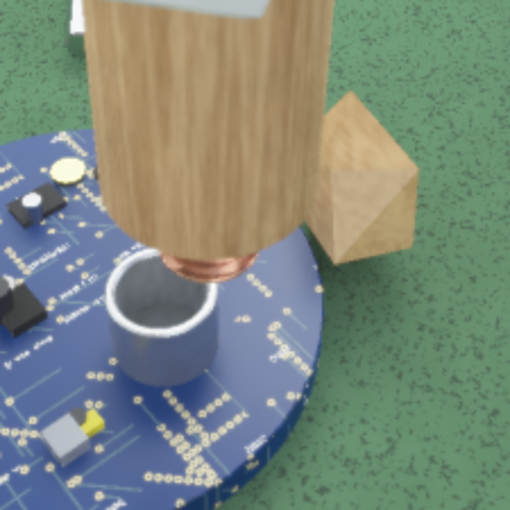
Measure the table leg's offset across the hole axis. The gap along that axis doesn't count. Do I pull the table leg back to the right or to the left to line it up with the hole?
left
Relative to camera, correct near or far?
Far
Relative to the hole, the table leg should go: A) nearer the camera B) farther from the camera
B
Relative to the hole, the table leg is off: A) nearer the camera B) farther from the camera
A
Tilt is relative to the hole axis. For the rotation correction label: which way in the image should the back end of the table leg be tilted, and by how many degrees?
Left, 2°
